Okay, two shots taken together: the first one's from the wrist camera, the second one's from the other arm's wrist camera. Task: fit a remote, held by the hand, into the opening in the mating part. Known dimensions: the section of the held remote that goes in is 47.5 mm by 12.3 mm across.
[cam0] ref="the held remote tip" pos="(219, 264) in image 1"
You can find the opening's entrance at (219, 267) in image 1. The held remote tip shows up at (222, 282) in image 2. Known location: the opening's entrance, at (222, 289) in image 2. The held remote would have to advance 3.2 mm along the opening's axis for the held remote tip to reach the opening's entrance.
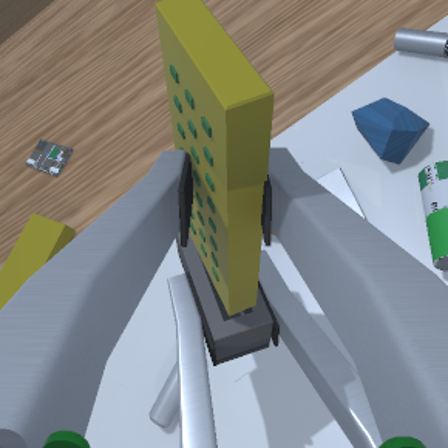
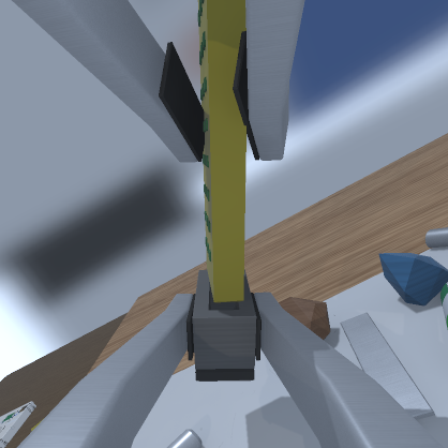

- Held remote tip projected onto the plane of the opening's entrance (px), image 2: (222, 289)
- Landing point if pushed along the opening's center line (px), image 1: (219, 267)

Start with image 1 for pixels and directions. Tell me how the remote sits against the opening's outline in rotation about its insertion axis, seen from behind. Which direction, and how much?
Counterclockwise, 5 degrees

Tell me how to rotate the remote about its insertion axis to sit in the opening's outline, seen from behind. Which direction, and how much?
Clockwise, 5 degrees
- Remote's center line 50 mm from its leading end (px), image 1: (216, 198)
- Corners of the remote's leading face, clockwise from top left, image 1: (187, 228), (209, 220), (254, 304), (229, 315)
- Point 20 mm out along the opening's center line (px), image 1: (218, 244)

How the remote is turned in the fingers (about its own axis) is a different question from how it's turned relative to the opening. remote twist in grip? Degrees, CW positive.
-24°

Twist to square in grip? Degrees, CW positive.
+24°

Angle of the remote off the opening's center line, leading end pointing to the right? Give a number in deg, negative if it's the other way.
0

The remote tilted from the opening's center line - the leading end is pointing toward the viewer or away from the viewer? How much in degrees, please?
0 degrees
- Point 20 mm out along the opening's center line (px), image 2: (222, 247)
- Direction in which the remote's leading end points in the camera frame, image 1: [0.08, 0.61, 0.79]

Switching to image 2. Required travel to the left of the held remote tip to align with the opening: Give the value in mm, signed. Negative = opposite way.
0

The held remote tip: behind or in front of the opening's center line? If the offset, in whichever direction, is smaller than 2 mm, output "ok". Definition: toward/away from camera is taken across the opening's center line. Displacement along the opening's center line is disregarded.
ok
